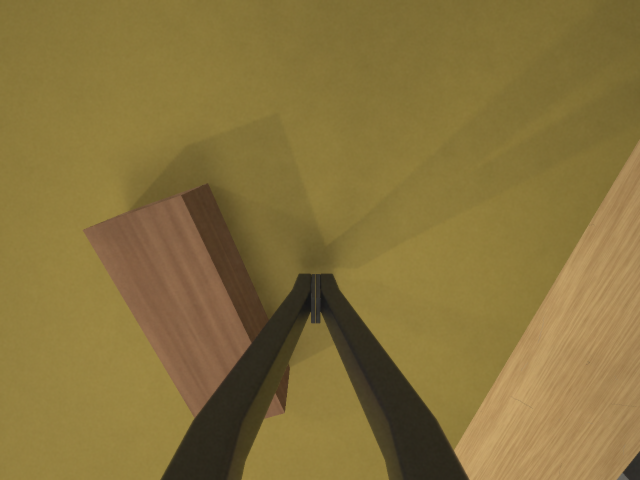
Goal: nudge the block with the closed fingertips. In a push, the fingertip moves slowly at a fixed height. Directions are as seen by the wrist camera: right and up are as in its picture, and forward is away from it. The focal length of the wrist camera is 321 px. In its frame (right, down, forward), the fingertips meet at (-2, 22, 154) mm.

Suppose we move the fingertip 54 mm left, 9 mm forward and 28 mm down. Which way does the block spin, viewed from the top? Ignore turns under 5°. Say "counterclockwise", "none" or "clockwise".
clockwise
